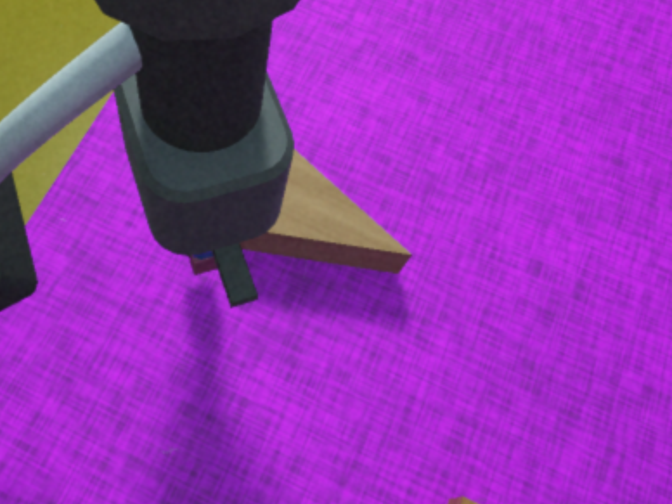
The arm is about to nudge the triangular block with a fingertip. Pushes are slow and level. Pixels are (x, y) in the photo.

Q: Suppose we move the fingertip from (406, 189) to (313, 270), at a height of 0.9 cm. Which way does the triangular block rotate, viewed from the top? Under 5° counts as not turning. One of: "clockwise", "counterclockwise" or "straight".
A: clockwise
